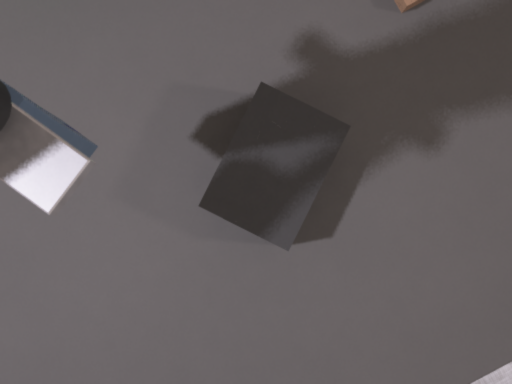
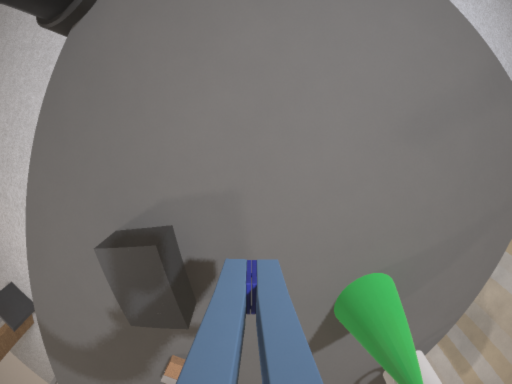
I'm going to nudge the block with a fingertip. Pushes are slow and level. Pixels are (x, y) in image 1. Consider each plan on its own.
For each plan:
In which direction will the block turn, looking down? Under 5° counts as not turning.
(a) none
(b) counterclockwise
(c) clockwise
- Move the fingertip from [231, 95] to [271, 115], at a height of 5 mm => c
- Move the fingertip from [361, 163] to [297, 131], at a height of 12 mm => b
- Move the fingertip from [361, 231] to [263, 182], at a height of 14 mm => c
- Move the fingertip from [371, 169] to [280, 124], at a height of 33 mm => b
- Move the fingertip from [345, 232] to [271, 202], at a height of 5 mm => c
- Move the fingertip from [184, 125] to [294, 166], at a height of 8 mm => c
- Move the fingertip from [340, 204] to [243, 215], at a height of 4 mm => c
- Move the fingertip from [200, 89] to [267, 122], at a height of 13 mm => c
